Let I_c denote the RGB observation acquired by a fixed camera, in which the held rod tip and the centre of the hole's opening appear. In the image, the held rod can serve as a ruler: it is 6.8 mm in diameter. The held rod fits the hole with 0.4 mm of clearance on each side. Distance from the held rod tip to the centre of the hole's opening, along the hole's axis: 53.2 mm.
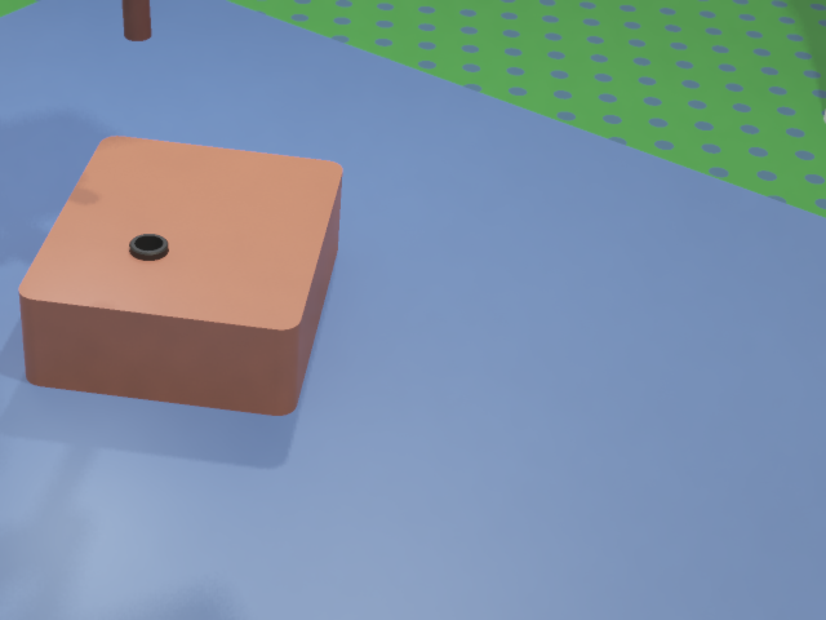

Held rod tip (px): (137, 35)
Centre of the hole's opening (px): (148, 243)
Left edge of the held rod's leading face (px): (124, 35)
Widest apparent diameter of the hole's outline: 29 px
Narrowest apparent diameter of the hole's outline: 15 px
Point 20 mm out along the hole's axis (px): (147, 177)
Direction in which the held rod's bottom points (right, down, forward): [-0.05, 0.81, 0.59]
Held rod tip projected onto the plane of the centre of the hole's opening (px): (142, 216)
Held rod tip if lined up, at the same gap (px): (144, 59)

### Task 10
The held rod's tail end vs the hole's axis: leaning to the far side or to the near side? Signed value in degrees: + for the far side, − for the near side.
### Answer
-1

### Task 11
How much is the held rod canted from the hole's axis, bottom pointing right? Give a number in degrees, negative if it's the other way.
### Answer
2

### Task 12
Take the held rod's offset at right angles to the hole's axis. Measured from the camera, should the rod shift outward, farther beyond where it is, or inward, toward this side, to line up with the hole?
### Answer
Inward

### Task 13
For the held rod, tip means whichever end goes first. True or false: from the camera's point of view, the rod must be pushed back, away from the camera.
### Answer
False
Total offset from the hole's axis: 13.6 mm
